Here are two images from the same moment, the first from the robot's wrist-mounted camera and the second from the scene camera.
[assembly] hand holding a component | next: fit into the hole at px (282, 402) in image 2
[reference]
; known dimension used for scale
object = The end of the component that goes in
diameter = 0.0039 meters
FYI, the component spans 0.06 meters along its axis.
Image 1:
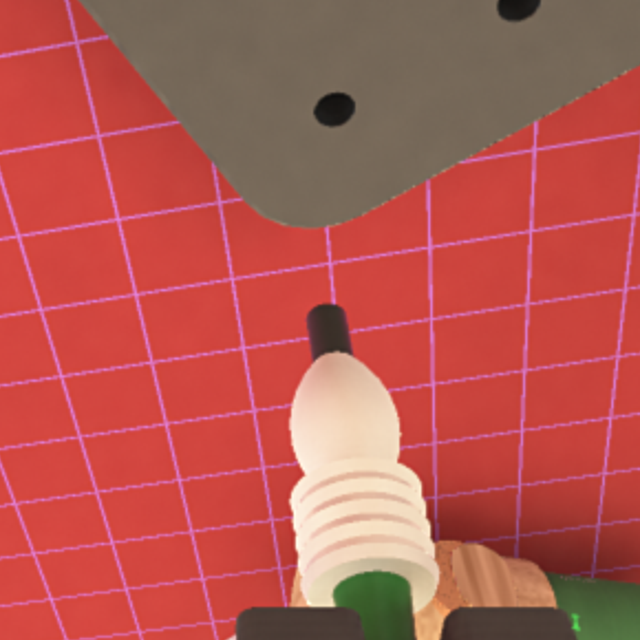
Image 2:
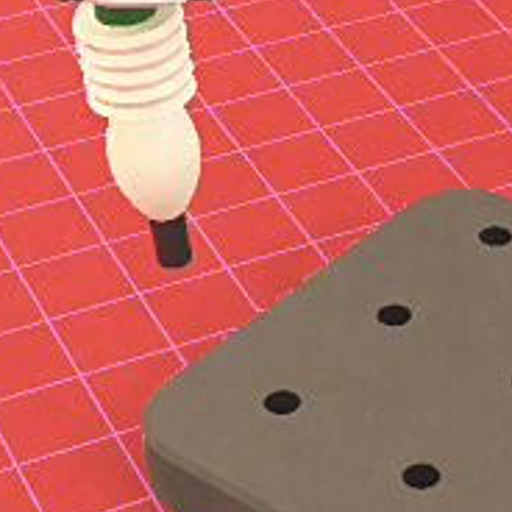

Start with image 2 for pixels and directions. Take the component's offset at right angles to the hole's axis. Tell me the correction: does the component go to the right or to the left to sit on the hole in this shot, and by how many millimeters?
To the right, 10 millimeters
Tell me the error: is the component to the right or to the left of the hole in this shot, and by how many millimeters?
To the left, 10 millimeters
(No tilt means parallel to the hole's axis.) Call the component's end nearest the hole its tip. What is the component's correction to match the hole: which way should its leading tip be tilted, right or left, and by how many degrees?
Left, 4 degrees
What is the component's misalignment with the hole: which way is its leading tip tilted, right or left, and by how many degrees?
Right, 4 degrees
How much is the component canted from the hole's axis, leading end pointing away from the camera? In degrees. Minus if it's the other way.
-1
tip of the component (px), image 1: (326, 316)
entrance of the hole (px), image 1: (334, 110)
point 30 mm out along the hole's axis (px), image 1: (390, 301)
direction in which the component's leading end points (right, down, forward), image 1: [0.00, -0.72, 0.70]
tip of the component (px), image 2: (174, 258)
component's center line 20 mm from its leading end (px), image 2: (144, 103)
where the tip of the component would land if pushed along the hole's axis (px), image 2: (190, 402)
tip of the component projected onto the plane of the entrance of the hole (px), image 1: (296, 189)
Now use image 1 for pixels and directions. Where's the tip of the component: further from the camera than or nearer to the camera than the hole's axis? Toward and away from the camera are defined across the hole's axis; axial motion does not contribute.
further
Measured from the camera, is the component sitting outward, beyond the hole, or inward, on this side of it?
Outward
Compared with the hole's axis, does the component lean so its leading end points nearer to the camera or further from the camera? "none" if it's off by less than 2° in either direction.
nearer
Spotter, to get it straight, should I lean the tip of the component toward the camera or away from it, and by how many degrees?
Away from the camera, 3°
